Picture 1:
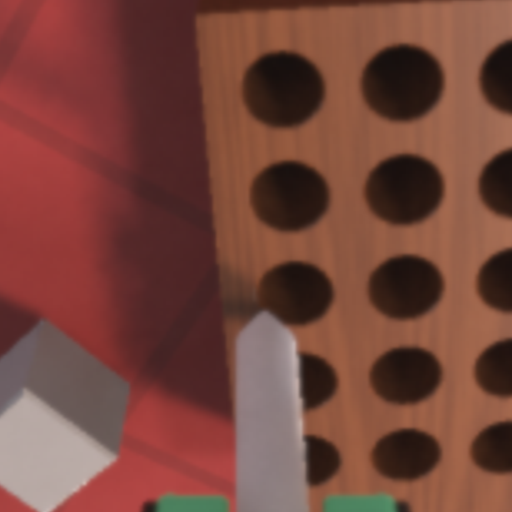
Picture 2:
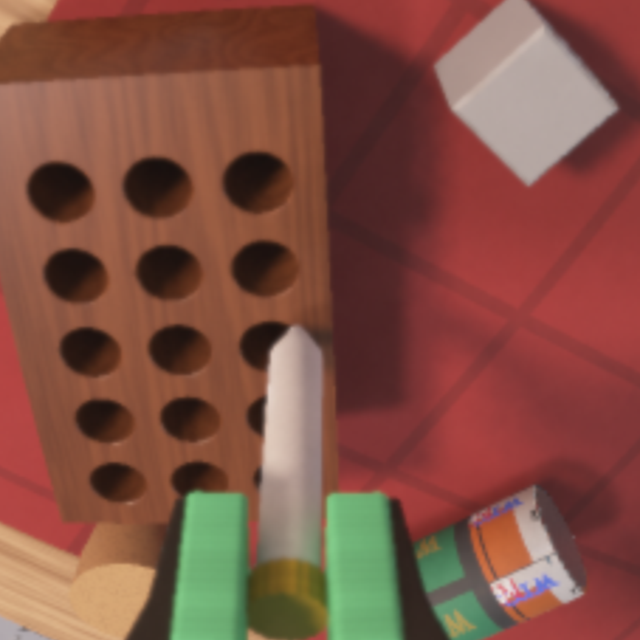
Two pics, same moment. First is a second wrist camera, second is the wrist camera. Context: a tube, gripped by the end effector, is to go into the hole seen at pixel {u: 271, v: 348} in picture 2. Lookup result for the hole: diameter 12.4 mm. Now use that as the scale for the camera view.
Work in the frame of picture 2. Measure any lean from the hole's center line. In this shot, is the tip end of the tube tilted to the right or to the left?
It's tilted to the right.

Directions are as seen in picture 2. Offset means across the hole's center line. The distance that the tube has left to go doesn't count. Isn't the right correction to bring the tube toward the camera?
No

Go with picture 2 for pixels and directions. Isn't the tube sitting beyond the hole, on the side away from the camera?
No

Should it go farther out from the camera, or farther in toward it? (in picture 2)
Farther out from the camera, 4.3 mm.

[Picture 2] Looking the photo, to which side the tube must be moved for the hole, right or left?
Left

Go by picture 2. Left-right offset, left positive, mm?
-4.9 mm

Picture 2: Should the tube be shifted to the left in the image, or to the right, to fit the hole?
It should be shifted to the left.
